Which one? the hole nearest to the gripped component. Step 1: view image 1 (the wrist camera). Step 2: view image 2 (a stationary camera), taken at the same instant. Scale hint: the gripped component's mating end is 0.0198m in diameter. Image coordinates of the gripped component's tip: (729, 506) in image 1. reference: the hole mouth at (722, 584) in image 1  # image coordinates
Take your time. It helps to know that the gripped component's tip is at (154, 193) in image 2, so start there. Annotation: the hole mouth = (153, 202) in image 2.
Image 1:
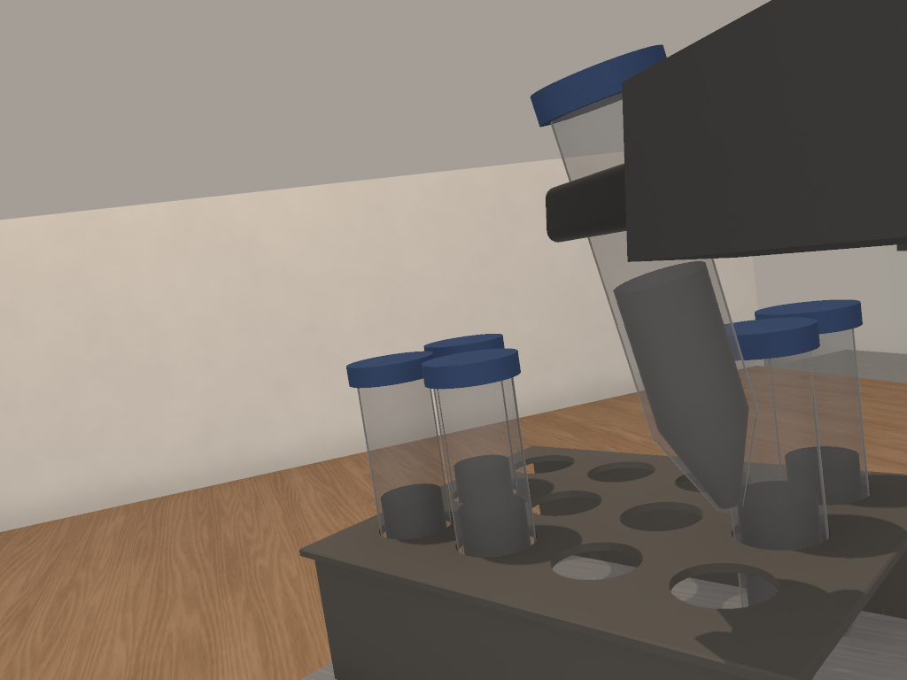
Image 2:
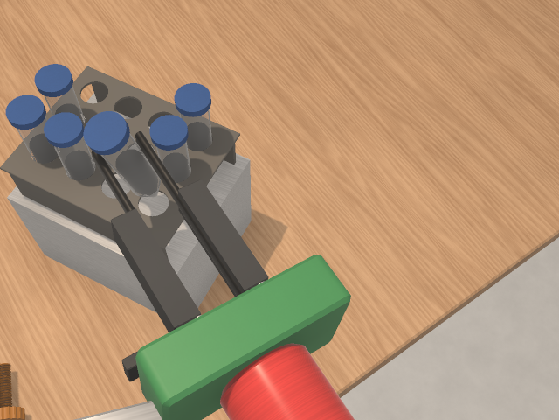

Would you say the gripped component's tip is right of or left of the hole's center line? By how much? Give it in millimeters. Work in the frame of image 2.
Right, 2.0 mm
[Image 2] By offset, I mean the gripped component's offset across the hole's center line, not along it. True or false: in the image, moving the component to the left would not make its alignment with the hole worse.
True
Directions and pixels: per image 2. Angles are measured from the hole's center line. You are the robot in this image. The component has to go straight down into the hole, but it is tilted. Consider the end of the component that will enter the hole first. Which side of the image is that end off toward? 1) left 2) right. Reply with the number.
2
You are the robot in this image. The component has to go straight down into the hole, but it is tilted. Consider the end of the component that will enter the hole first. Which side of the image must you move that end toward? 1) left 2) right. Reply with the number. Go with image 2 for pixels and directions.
1
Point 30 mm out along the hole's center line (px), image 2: (147, 179)
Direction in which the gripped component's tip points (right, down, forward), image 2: [0.14, 0.37, 0.92]
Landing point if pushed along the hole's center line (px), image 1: (739, 589)
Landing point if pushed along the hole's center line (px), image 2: (157, 206)
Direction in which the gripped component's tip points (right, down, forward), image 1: [0.33, 0.93, 0.16]
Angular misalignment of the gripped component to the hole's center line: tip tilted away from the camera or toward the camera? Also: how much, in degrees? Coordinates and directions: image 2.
Away, 4°
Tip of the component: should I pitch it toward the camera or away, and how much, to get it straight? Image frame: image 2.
Toward, 4°
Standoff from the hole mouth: 16.6 mm
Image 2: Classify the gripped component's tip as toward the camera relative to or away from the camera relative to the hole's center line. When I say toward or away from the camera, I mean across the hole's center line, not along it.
Toward
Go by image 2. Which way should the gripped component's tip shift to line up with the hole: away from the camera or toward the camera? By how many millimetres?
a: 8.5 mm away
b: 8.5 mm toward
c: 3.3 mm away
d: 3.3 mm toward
c
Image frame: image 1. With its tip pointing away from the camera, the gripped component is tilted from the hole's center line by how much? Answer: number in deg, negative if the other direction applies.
7
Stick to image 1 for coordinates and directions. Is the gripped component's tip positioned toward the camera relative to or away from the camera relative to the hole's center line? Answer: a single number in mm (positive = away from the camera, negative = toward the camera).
-2.5
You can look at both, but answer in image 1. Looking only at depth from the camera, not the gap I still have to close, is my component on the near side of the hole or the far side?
It's on the near side.
